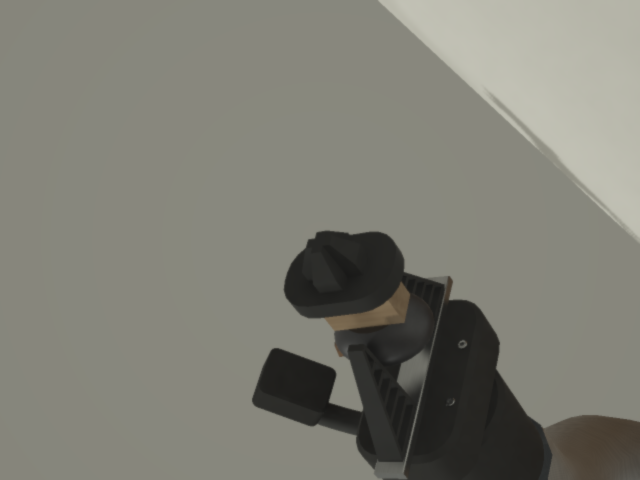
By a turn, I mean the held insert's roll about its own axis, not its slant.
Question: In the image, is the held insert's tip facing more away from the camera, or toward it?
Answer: Toward
